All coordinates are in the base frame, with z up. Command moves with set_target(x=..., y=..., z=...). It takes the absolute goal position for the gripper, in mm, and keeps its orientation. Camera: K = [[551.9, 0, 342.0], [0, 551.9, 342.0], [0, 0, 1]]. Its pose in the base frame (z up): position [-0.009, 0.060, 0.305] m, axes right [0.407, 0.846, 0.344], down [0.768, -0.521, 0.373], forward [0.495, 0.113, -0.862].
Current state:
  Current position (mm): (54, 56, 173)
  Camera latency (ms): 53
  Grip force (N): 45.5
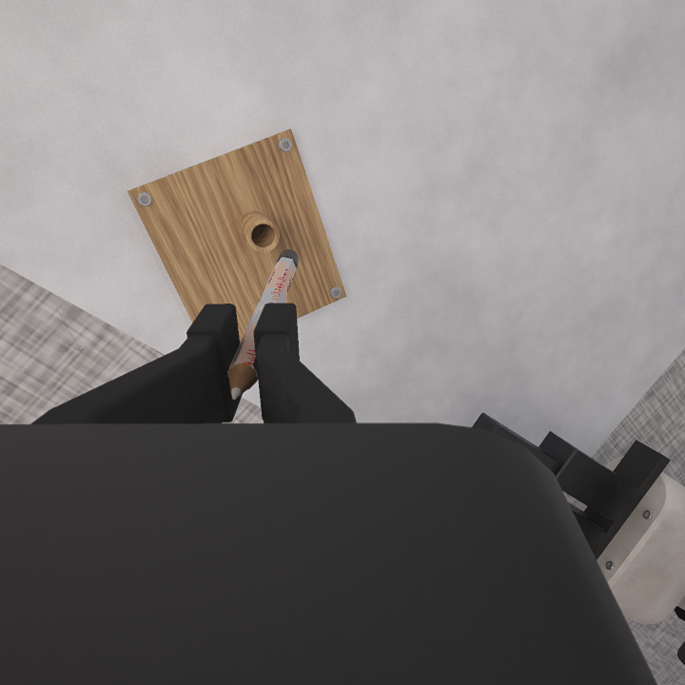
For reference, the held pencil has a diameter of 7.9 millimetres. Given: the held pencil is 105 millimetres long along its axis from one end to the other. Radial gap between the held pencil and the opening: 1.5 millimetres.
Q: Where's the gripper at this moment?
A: (54, 56, 173)
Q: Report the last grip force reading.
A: 45.5 N
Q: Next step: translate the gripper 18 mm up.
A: set_target(x=54, y=56, z=191)
